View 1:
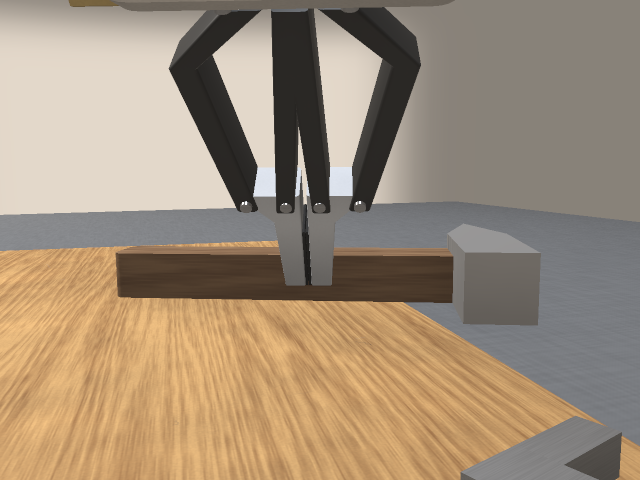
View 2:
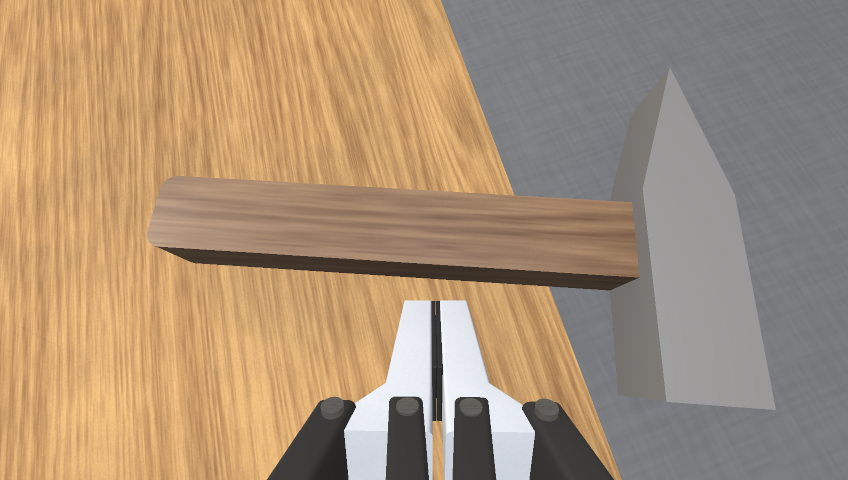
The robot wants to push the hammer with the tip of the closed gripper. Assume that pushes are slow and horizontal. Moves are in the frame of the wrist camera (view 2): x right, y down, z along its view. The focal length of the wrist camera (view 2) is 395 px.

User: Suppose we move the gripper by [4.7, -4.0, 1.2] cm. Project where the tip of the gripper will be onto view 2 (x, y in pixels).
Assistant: [567, 203]

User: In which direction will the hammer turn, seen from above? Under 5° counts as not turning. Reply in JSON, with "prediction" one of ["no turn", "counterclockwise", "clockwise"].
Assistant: {"prediction": "clockwise"}
